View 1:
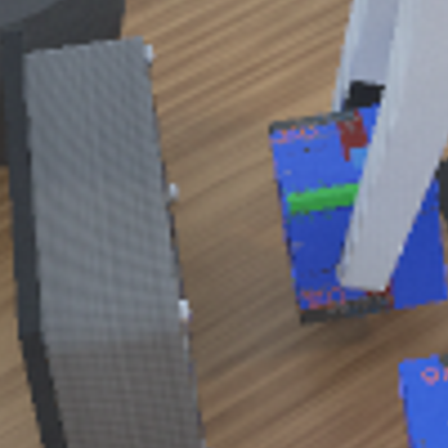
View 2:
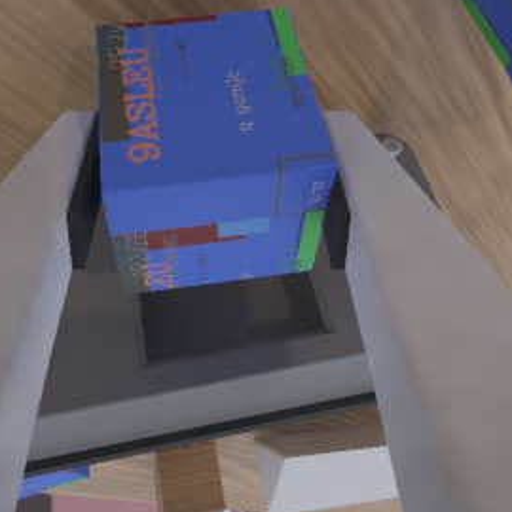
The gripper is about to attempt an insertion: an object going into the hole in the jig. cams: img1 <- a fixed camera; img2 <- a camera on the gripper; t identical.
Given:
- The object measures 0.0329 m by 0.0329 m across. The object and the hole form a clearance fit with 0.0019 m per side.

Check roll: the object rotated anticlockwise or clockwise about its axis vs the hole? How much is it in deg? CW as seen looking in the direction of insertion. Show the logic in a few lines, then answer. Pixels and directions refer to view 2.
Across its leading end, its midline runs from [119, 211] to [291, 191]
Matched to the hole, that would run from [119, 215] to [290, 187]
So it's rolled about 3° clockwise
Answer: clockwise, 3 degrees
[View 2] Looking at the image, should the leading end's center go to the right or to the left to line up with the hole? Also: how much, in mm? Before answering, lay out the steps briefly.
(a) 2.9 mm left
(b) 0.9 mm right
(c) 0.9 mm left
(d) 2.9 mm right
Leading end at [206, 201], hole at [219, 258]
Gap along the axis ≈ 24.3 mm
Pushed straight in, it lands at [206, 260]
Its miss has a component of 13.4 px to the left
Scale that way ≈ 4.63 px/mm
Offset = 13.4 / 4.63 = 2.9 mm
Answer: d
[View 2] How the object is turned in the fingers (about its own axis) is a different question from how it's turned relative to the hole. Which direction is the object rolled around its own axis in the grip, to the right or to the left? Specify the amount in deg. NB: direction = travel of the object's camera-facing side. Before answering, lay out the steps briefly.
Across its leading end, its midline runs from [119, 211] to [291, 191]
Square in the fingers, that would run from [119, 201] to [293, 201]
So it's rolled about 8° to the right
Answer: right, 8 degrees
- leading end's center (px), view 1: [284, 223]
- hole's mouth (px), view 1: [175, 249]
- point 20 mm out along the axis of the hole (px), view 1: [266, 234]
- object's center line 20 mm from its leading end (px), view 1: [373, 208]
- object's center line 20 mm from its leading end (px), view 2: [205, 138]
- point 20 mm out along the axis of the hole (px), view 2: [221, 211]
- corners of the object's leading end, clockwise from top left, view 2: [115, 141], [274, 123], [311, 271], [123, 295]
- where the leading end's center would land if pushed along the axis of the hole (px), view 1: [174, 242]
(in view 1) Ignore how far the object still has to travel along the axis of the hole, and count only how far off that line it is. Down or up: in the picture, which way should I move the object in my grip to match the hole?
down
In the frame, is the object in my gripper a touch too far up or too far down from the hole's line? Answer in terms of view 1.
up
